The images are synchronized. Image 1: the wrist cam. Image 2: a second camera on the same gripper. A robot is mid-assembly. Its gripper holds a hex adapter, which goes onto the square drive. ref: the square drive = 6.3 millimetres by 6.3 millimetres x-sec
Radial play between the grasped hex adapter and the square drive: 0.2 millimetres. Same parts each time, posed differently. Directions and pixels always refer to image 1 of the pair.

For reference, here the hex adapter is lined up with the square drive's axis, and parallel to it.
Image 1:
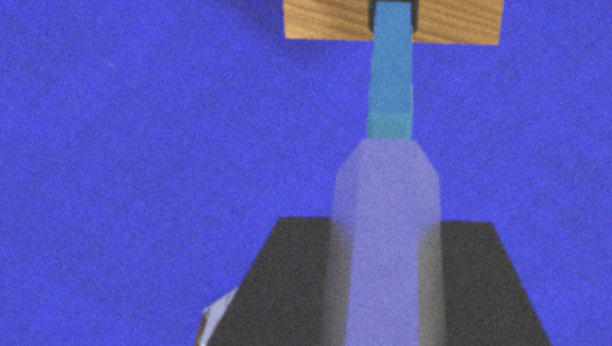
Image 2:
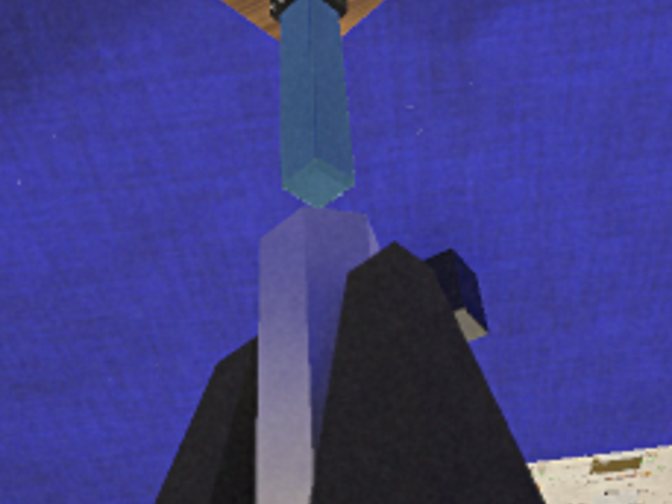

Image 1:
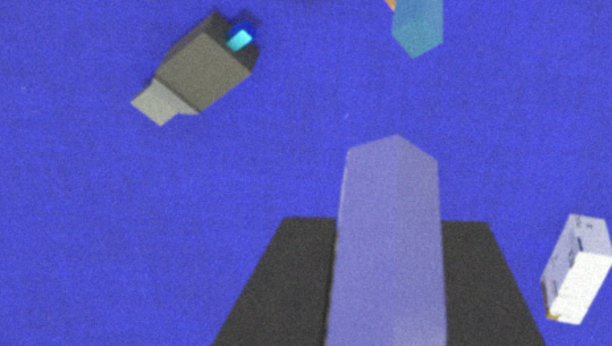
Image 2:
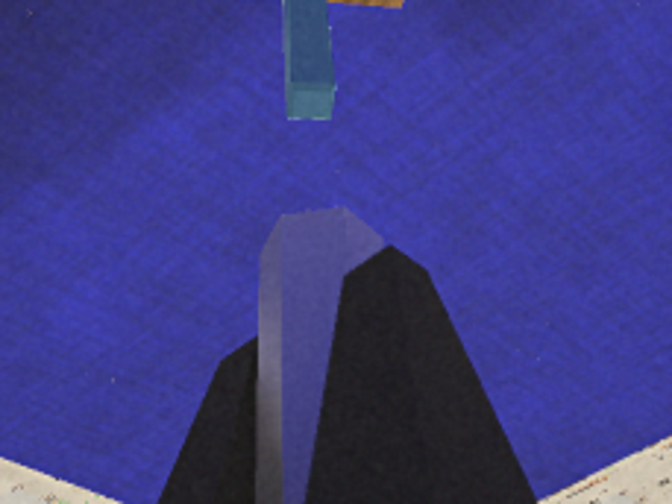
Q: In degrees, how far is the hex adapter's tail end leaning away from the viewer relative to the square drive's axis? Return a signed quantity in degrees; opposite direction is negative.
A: -1
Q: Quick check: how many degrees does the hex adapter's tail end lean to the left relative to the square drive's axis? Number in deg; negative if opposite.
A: -2
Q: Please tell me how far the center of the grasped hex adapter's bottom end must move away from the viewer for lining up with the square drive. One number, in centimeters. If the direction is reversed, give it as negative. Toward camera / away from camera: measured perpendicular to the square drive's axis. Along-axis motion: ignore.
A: -0.29
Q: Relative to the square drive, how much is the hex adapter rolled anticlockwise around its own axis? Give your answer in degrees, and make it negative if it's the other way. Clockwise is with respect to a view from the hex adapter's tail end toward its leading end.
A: -15
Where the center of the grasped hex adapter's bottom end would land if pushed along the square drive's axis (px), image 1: (399, 53)
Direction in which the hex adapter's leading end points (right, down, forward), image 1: [-0.02, -0.51, 0.86]
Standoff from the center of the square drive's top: 2.89 cm
